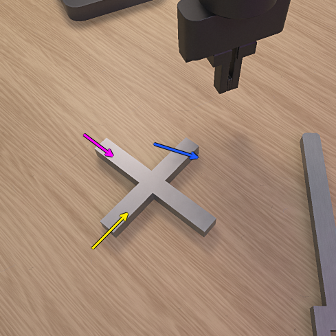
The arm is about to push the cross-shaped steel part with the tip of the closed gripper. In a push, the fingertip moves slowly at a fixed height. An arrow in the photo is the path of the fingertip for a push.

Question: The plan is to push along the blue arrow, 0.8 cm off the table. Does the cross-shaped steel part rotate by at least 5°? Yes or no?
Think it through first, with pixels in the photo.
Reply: The push goes from (154, 144) to (196, 157).
In the photo, it goes mostly right.
The center of mass is at (152, 185).
The push's line passes above the center of mass.
Pushing right, above the center of mass, turns it clockwise.
Answer: Yes
